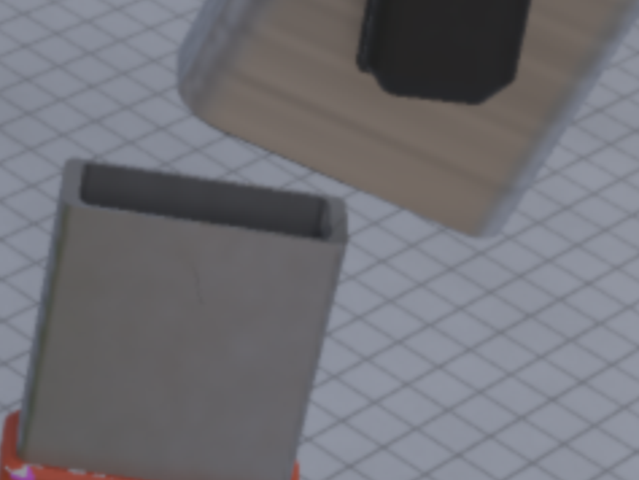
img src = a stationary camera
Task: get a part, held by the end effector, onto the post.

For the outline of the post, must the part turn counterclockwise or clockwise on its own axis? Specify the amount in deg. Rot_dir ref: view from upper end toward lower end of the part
0.0°
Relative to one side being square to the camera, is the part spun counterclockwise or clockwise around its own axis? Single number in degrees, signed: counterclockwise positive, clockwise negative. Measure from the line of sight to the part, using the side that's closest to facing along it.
16.7
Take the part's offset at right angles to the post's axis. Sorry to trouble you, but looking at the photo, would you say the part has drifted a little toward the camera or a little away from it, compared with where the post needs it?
away
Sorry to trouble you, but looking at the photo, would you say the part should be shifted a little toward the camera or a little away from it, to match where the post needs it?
toward
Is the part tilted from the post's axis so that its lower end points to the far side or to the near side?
near side
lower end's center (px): x=336, y=143
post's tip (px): x=205, y=200
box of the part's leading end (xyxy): [174, 48, 498, 240]
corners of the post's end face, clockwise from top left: x=64, y=156, x=346, y=197, x=349, y=246, x=61, y=204
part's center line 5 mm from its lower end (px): x=372, y=84
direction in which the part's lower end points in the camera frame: [-0.41, 0.76, 0.51]
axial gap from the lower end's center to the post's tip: 5.5 mm
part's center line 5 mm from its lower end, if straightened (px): x=351, y=80
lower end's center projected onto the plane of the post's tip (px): x=320, y=212
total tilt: 16.7°
